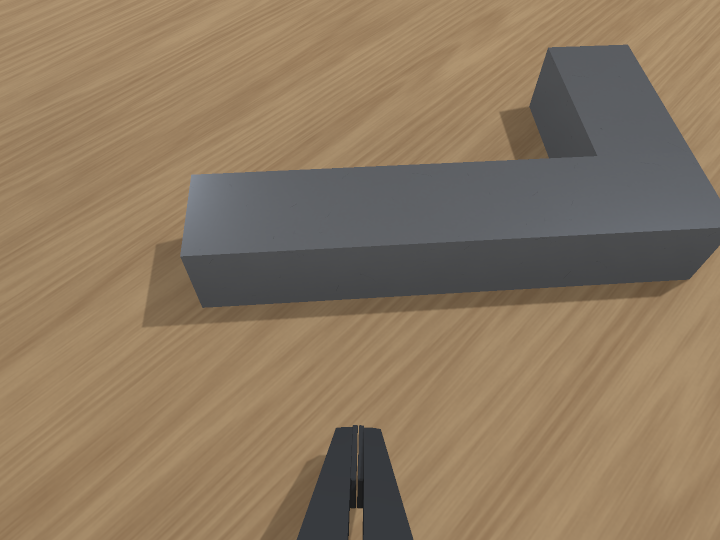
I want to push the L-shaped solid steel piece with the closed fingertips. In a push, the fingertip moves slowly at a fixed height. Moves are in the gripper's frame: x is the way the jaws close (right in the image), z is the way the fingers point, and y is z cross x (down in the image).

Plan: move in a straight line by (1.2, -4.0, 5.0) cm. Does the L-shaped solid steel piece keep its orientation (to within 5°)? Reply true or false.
false

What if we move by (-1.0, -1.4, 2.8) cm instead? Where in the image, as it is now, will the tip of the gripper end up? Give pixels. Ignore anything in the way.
(318, 318)

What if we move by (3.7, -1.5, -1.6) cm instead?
(591, 420)
